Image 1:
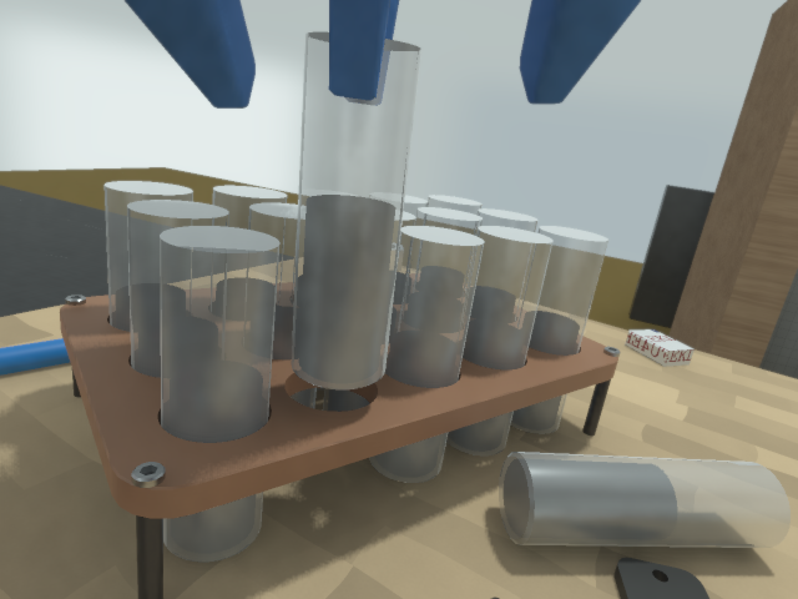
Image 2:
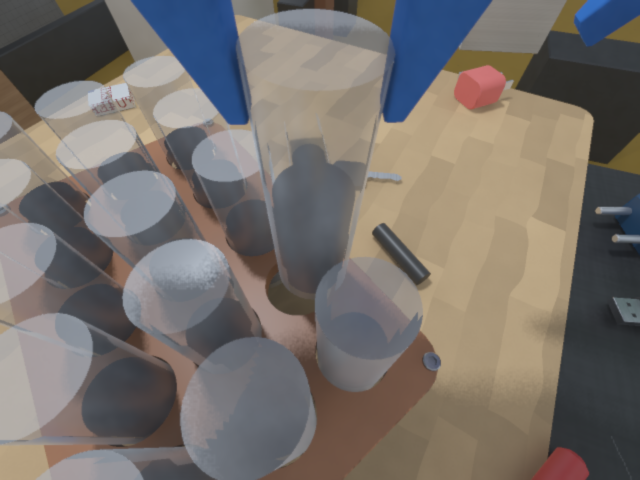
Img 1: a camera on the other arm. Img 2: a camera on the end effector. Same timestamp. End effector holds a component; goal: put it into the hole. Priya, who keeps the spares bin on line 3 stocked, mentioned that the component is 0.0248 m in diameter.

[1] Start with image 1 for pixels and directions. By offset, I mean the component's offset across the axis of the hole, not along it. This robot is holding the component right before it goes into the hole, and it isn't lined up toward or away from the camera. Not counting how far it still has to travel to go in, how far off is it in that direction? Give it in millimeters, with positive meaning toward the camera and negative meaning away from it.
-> +6 mm
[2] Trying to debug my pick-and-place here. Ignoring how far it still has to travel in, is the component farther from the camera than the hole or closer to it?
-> Closer
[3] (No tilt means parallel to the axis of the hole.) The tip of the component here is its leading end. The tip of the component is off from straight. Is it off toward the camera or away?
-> away
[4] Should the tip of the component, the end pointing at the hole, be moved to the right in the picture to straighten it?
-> No
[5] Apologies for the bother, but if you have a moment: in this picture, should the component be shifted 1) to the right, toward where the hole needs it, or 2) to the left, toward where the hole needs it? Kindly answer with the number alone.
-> 2
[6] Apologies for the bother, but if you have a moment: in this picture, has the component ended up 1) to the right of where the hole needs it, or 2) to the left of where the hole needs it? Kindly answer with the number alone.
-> 1
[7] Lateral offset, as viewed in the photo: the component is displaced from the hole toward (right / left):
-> Right
